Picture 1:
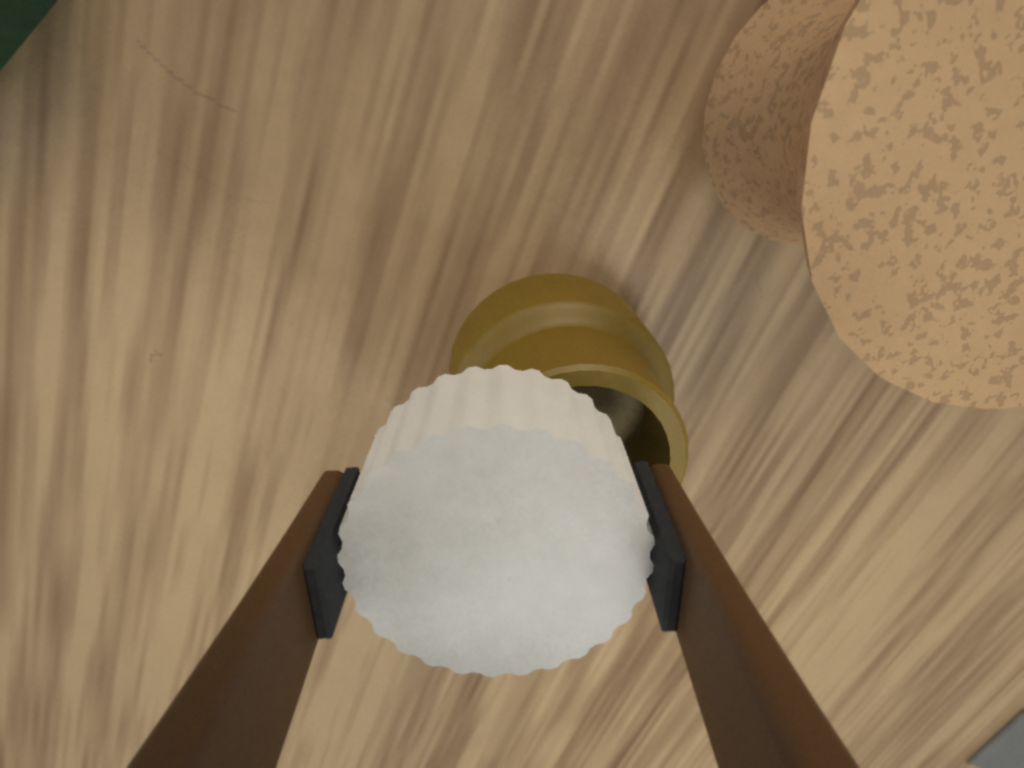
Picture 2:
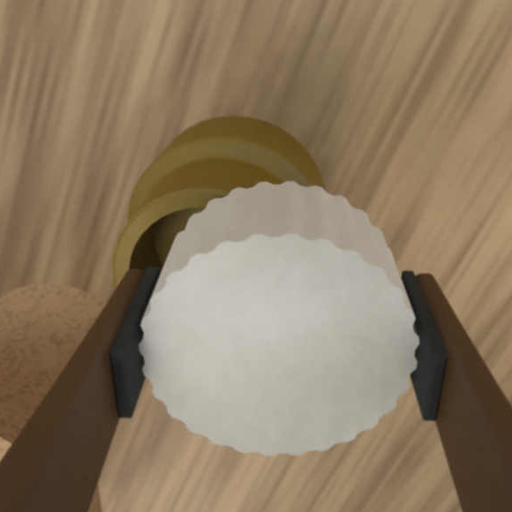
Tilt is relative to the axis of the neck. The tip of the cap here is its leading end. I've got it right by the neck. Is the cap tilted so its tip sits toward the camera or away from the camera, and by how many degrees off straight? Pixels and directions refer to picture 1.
Tip away from the camera, 2°
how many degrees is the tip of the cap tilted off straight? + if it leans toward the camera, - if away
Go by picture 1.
-2°
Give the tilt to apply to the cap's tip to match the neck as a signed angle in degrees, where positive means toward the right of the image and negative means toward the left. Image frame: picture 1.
-3°
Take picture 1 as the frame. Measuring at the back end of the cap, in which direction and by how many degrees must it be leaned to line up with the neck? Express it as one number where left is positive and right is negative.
-3°
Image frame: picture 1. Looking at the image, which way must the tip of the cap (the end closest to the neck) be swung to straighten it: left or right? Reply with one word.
left
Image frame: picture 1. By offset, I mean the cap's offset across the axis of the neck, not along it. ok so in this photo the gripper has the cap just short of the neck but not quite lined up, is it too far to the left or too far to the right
too far to the left
